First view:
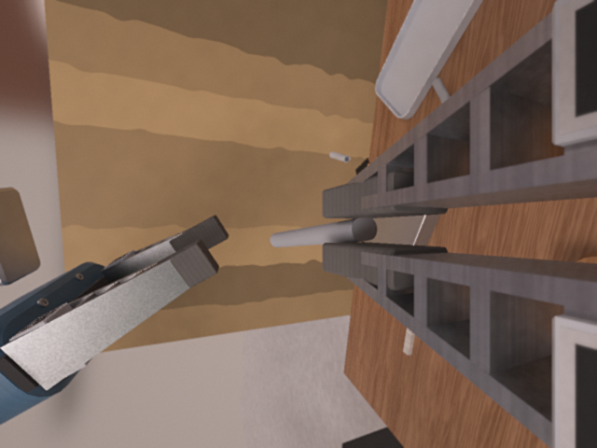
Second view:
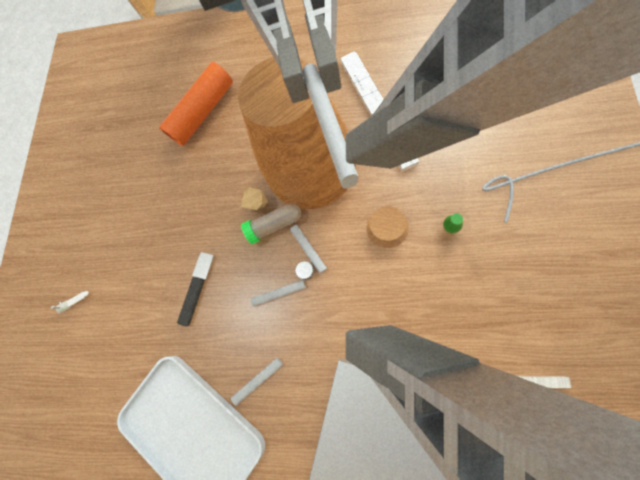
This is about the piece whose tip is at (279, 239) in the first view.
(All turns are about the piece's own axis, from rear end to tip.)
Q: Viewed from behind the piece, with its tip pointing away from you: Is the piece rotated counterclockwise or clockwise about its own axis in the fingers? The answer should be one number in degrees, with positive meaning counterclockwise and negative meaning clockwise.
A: 7
